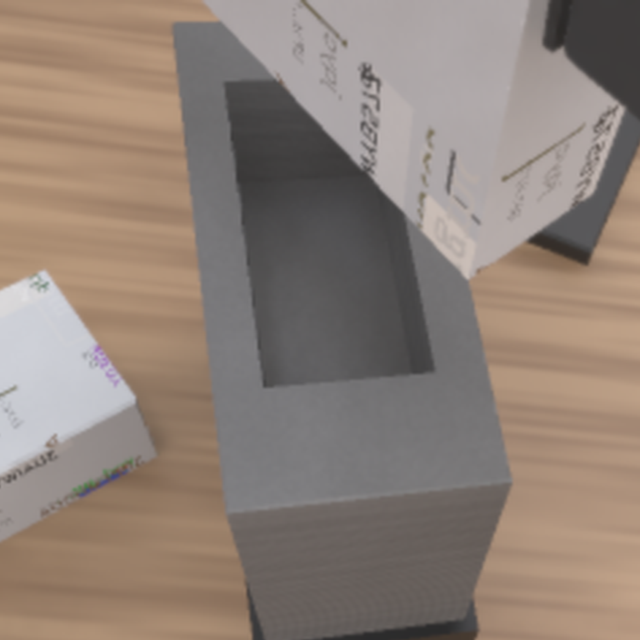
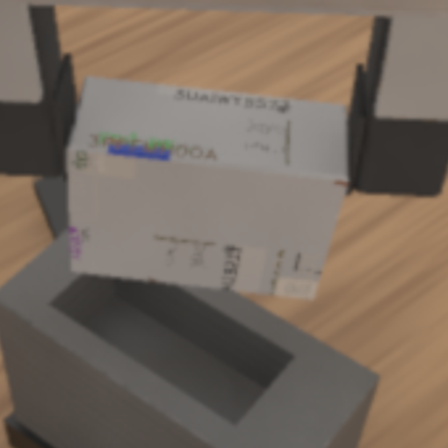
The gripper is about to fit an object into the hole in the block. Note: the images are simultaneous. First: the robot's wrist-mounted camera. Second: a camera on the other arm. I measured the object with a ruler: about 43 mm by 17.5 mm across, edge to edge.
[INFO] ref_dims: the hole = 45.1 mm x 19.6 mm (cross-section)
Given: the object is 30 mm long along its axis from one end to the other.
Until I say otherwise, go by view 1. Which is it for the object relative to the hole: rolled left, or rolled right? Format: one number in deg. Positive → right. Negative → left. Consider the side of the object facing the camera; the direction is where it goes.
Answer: 32
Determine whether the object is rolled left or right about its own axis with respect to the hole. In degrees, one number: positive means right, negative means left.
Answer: 32
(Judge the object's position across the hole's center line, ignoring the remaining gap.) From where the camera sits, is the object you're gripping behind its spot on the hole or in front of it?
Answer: Behind
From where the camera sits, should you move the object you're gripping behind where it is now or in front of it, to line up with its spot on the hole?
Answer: In front
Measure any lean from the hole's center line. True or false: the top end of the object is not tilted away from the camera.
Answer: True
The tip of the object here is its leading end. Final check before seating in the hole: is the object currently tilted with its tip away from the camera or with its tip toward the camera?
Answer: It is tilted with its tip 3° away from the camera.
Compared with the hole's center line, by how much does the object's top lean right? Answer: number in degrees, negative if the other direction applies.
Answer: 1
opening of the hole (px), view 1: (324, 219)
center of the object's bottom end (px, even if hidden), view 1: (392, 96)
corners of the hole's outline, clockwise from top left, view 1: (223, 81), (377, 75), (435, 372), (263, 388)
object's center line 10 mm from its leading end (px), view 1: (399, 3)
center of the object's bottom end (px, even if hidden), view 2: (195, 250)
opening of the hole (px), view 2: (169, 329)
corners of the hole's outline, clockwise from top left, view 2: (47, 304), (111, 246), (295, 356), (235, 426)
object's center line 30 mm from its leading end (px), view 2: (211, 125)
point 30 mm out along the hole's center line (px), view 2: (170, 220)
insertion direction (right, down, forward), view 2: [0.00, 0.63, 0.78]
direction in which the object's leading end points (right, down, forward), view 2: [-0.05, 0.61, 0.79]
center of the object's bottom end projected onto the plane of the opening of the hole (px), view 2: (193, 305)
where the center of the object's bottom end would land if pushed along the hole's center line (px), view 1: (387, 216)
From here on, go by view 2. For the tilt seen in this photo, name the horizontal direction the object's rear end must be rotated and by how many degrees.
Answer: Left, 3°
